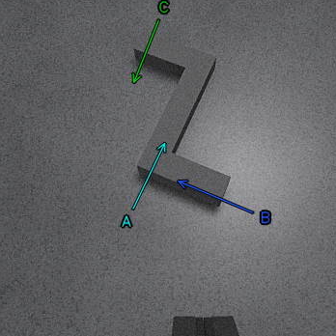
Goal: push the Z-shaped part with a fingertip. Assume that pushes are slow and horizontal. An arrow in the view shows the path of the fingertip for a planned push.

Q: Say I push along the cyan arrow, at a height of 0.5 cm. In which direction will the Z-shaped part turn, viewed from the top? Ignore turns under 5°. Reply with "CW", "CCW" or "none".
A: none
